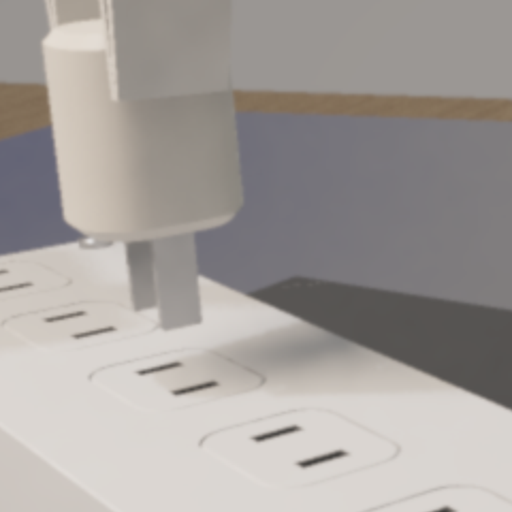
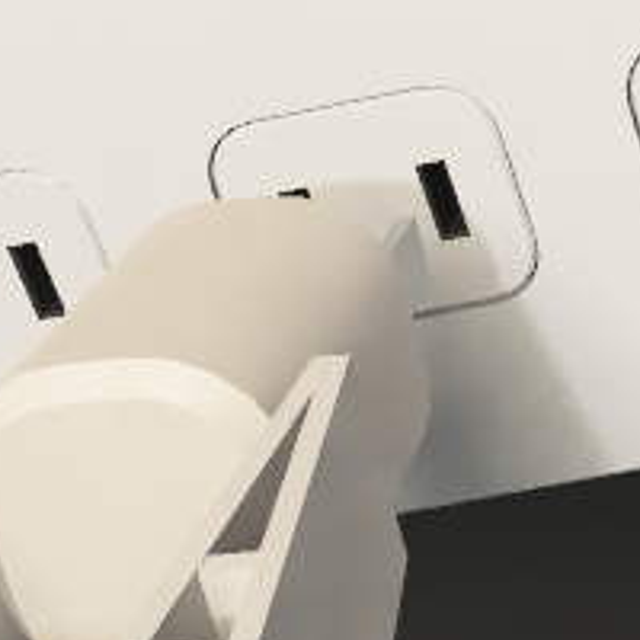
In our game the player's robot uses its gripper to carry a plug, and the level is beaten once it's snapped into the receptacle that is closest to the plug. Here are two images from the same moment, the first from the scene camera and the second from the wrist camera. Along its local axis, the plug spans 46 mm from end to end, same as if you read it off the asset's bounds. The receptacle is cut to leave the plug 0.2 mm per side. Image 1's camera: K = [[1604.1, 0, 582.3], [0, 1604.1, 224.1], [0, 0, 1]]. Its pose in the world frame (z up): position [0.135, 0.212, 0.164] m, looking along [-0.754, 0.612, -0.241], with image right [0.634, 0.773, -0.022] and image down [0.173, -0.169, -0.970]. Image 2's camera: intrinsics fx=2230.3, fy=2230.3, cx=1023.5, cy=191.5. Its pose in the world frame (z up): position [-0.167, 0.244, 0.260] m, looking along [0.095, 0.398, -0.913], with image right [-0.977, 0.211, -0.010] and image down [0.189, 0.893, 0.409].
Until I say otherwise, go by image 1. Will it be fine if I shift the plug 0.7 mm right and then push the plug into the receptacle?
No. Roll the plug 5.3° counterclockwise, as seen from its rear end. Then make that move, and push it straight in.
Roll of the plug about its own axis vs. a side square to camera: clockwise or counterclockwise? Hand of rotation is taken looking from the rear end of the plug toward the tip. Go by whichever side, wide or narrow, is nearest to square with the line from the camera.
Counterclockwise
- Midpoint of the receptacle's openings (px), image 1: (176, 378)
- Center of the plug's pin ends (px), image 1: (166, 317)
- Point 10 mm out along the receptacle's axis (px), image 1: (171, 317)
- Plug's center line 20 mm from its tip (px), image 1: (152, 192)
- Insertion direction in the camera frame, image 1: [0.02, 0.97, 0.24]
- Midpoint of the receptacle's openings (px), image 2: (374, 214)
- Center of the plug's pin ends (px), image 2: (342, 256)
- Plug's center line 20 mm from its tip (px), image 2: (264, 365)
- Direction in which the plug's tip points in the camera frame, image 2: [0.02, -0.39, 0.92]
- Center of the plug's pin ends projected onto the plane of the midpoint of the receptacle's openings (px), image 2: (375, 207)
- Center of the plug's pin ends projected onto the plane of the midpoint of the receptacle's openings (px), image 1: (172, 378)
